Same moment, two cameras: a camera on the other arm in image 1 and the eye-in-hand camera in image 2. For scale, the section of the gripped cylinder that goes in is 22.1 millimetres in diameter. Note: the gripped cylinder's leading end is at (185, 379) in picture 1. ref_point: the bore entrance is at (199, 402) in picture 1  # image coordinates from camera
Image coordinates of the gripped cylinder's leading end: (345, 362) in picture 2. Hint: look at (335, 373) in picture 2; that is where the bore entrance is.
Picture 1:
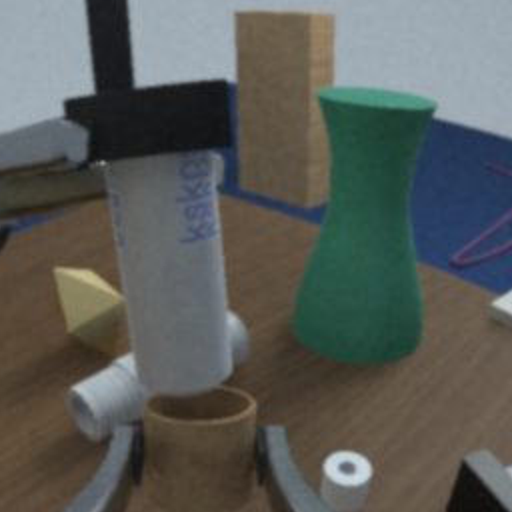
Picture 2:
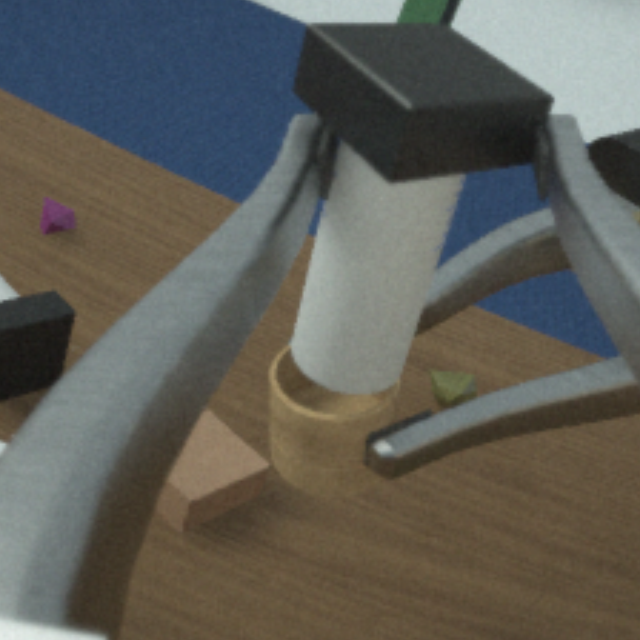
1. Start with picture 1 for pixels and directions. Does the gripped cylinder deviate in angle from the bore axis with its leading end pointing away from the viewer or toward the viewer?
away

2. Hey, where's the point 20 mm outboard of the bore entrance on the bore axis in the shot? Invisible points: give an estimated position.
(199, 318)

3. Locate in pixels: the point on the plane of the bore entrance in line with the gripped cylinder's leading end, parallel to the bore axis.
(185, 402)

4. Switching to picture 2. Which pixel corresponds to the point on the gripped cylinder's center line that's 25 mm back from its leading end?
(373, 261)

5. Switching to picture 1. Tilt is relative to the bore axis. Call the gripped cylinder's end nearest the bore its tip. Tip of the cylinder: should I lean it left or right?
Left.

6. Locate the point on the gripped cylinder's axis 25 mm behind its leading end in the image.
(172, 275)

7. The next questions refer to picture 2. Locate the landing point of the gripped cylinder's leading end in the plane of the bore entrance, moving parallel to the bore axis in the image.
(344, 383)

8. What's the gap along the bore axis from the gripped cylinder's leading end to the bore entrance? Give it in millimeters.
5.6 mm

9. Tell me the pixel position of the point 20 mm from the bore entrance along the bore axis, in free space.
(339, 295)
